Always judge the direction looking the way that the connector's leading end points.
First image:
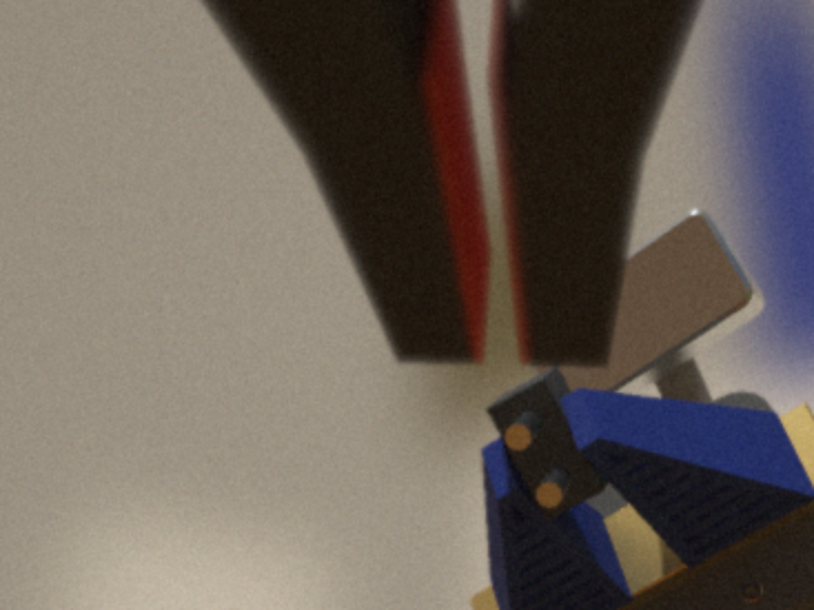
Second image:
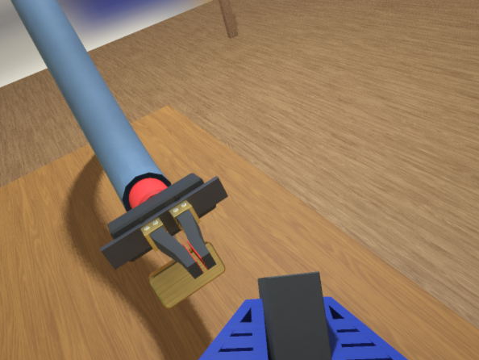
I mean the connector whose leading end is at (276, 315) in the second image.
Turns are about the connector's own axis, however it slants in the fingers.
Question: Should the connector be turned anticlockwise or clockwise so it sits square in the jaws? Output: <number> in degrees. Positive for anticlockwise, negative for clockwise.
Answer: -4.1
